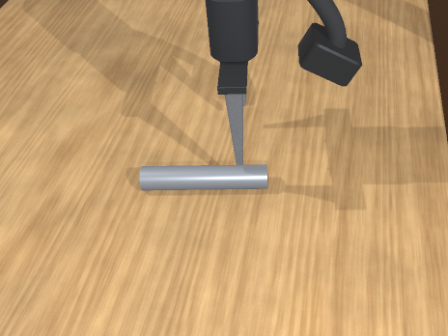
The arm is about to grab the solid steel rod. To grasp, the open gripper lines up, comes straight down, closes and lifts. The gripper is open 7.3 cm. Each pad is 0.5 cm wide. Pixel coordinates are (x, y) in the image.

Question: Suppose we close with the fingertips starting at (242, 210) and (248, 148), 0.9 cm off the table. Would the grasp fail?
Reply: No
